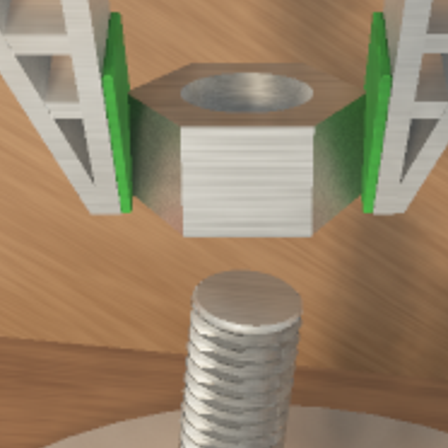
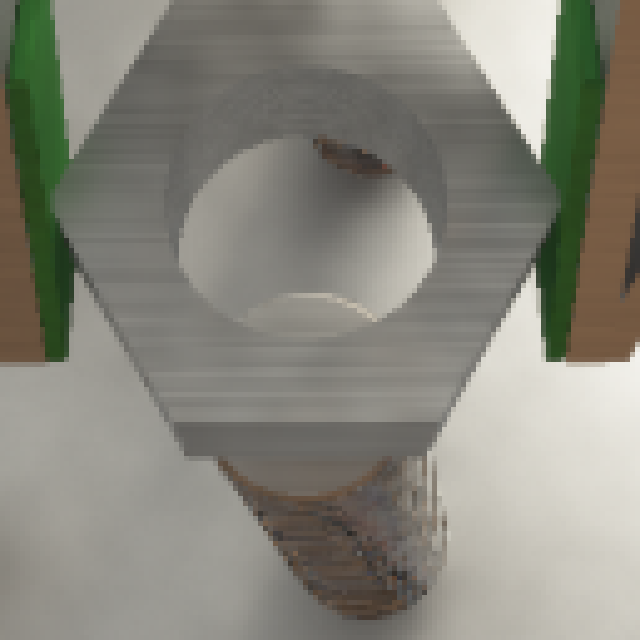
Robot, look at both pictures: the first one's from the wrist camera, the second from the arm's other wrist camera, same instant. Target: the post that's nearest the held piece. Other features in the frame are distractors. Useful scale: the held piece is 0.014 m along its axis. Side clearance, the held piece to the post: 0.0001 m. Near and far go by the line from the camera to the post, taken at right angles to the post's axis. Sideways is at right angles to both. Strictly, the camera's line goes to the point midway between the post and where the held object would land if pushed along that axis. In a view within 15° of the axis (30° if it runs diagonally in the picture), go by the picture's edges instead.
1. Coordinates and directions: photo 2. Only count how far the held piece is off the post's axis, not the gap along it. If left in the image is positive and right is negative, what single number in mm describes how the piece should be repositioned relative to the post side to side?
+3.4 mm

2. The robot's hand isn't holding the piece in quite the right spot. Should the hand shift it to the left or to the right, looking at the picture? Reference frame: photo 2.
It should shift it to the left.

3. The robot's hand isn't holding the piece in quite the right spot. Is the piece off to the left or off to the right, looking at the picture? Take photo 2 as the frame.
It's off to the right.

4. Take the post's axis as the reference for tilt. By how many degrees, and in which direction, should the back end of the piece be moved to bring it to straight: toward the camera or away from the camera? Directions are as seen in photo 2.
5°, away from the camera

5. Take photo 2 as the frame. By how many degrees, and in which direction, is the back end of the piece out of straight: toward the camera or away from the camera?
5°, toward the camera

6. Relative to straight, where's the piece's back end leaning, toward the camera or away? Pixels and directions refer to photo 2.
It's leaning toward the camera.

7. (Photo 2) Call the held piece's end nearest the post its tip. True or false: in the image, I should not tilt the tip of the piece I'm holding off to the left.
True

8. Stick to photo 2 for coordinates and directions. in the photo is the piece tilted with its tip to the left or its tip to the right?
left

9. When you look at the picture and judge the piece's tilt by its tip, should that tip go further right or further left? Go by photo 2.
The tip should go further right.

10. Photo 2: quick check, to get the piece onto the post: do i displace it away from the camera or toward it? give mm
toward the camera, 3.7 mm

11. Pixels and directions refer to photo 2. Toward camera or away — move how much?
3.7 mm toward the camera.
